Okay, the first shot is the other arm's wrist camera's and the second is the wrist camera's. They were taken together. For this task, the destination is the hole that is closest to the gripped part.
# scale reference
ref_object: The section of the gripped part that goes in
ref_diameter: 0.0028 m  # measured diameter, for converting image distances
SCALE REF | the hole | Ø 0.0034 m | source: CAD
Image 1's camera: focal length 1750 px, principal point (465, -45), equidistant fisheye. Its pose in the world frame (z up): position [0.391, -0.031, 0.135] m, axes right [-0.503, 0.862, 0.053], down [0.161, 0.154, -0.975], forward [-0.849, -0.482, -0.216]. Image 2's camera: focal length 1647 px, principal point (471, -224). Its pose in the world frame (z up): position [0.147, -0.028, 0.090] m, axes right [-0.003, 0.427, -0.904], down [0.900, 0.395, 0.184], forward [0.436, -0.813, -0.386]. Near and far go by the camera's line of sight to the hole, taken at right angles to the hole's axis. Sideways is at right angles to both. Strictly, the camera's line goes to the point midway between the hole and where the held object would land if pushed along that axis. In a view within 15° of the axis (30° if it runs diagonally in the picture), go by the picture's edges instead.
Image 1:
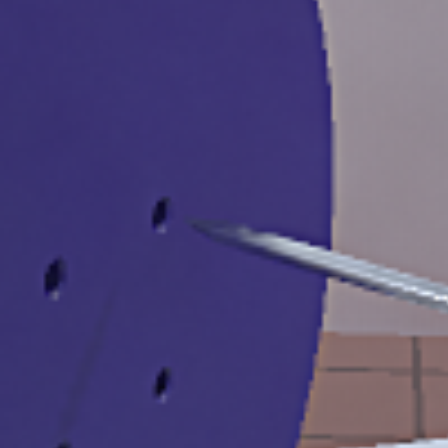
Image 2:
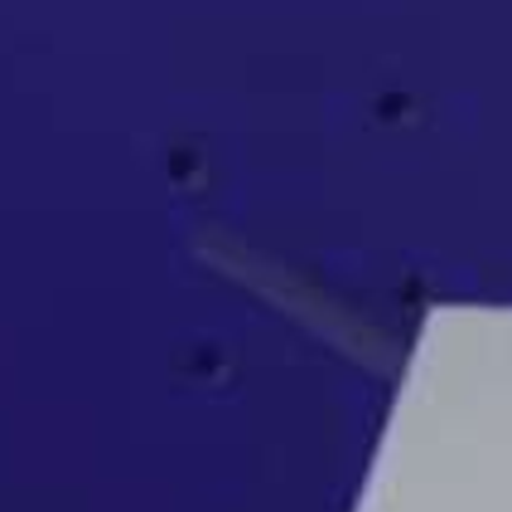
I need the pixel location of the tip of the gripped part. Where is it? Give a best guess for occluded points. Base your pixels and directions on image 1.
(184, 219)
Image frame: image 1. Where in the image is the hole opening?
(162, 215)
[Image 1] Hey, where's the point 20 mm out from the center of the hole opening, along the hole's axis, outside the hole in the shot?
(319, 249)
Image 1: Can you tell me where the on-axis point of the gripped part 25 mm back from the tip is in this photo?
(398, 285)
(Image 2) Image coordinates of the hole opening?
(184, 168)
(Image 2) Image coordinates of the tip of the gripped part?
(187, 225)
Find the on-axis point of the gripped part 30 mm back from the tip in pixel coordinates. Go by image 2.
(348, 331)
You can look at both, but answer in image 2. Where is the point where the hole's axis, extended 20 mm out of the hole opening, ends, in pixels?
(249, 280)
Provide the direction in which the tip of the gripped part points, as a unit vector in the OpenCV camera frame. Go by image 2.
[-0.55, -0.04, 0.83]
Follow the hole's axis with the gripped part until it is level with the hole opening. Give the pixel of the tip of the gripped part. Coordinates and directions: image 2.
(173, 201)
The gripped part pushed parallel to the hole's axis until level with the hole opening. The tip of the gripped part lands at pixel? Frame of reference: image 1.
(148, 211)
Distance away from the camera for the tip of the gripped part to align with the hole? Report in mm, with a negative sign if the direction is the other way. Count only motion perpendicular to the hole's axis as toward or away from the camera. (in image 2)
-2
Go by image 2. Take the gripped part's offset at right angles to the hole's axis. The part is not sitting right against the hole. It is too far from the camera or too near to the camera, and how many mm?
Too far from the camera, by 2 mm.
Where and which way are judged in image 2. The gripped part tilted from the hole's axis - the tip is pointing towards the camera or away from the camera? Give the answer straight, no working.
away
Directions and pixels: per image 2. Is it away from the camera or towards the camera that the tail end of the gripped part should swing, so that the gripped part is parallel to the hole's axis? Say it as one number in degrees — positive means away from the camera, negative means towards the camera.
+7
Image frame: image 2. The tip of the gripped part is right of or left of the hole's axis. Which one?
left
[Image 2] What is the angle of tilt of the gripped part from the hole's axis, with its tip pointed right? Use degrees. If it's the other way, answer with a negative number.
-13
